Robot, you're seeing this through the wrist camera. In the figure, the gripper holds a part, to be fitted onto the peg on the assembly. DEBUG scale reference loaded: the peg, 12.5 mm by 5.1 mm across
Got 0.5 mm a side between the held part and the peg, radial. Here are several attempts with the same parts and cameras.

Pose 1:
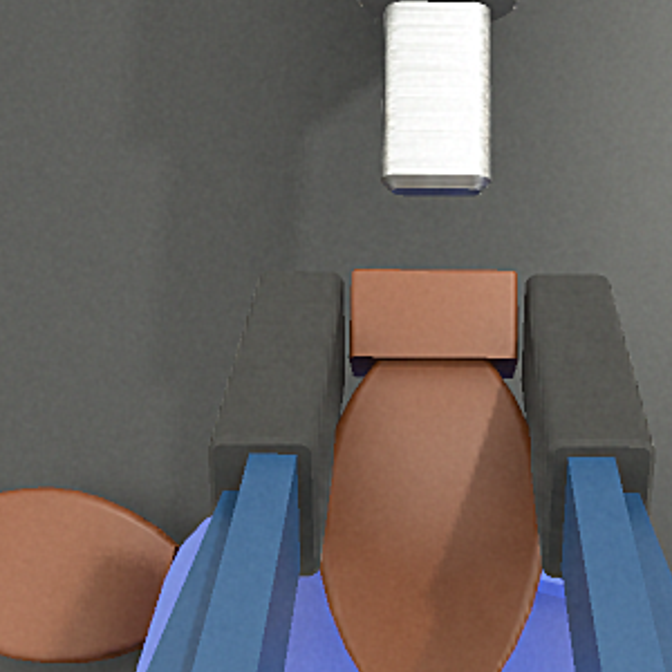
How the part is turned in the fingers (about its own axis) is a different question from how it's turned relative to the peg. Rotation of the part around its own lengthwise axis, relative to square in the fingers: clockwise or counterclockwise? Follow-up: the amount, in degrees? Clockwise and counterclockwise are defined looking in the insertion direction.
0°
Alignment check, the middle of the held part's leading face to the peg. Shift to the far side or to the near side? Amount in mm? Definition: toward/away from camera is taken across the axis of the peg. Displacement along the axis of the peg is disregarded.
0.0 mm
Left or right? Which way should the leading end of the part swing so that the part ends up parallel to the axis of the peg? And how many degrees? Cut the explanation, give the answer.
0°
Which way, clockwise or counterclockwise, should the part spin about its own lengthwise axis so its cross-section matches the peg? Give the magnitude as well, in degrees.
0°
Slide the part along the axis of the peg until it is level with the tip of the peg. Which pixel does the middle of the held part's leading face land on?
(435, 192)

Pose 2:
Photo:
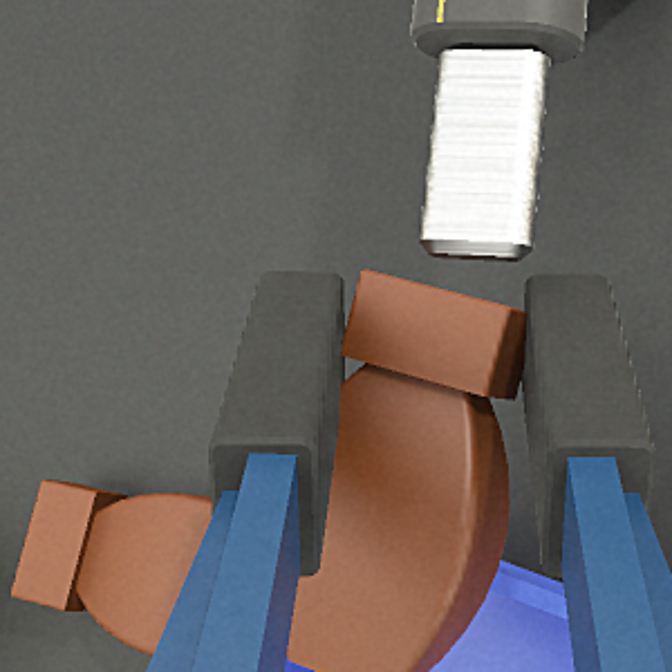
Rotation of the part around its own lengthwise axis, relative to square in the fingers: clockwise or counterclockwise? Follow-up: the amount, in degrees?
Counterclockwise, 22°
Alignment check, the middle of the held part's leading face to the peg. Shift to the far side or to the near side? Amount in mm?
Near side, 4.4 mm
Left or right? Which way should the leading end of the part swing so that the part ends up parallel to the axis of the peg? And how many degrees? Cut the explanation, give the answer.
Left, 9°
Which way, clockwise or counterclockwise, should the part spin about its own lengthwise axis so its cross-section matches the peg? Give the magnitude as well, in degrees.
Clockwise, 5°
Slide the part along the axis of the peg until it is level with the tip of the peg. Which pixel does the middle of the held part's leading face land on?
(453, 263)

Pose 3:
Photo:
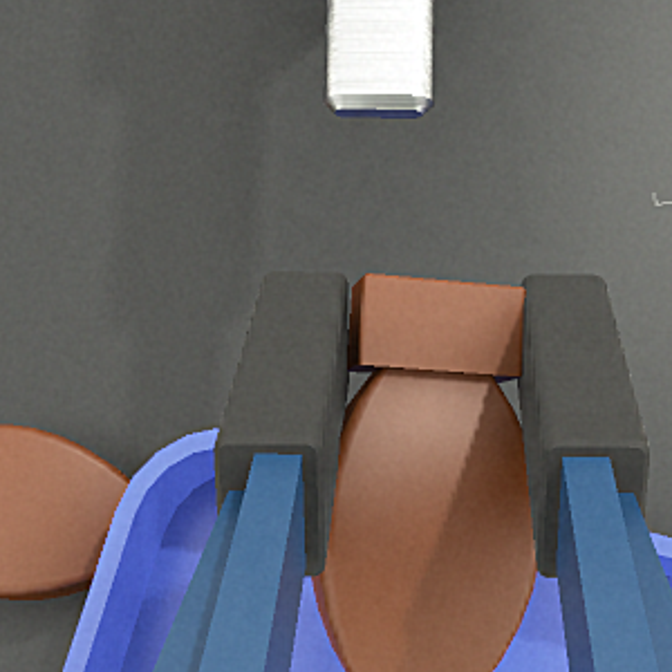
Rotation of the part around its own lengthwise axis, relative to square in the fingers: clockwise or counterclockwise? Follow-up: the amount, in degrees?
Clockwise, 11°
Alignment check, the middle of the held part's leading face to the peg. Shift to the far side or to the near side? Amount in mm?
Near side, 1.7 mm
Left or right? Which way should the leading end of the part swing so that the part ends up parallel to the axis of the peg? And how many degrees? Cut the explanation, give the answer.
Left, 3°
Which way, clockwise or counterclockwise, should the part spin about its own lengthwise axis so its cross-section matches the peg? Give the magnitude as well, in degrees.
Counterclockwise, 11°
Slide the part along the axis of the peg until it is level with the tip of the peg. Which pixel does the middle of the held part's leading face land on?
(439, 120)

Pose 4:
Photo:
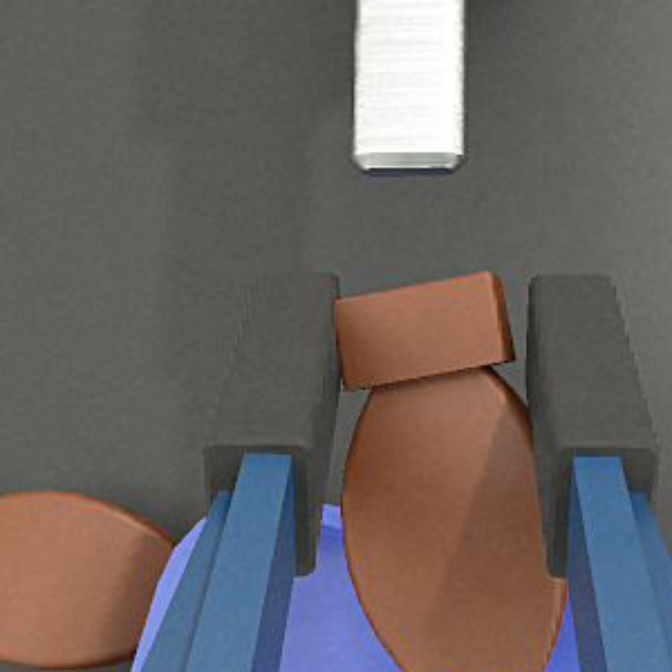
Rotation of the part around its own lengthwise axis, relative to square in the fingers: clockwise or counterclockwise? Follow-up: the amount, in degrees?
Counterclockwise, 9°
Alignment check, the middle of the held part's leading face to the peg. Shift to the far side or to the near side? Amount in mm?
Near side, 7.6 mm
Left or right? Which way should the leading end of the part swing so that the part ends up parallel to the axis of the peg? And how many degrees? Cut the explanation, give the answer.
Right, 11°
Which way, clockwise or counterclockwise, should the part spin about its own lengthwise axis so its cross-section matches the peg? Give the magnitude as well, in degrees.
Clockwise, 6°
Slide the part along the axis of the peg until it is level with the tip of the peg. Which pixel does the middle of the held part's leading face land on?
(418, 196)

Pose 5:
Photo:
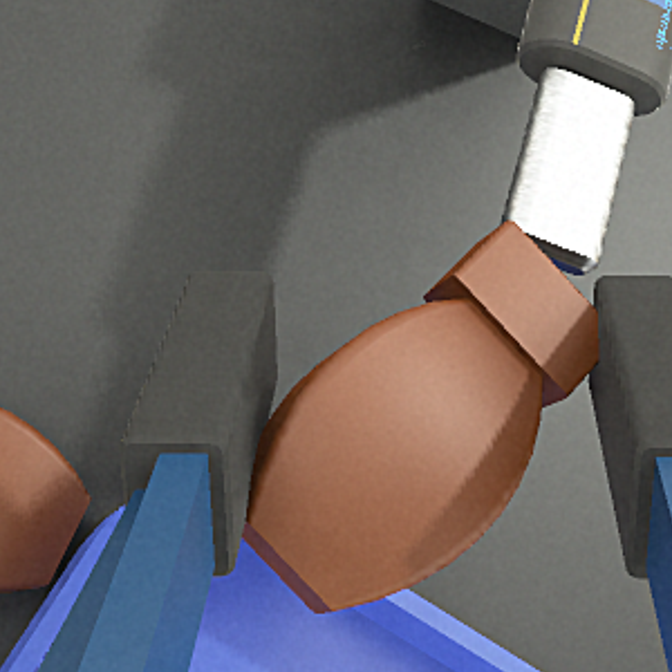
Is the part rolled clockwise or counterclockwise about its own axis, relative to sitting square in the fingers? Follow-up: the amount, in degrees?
Clockwise, 26°
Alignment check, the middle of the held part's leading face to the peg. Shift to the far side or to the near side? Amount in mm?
Far side, 3.6 mm
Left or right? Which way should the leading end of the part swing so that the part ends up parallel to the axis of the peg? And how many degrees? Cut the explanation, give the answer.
Left, 26°
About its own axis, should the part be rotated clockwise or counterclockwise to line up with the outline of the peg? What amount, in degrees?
0°
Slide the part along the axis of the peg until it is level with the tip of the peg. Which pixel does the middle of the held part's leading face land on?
(557, 251)
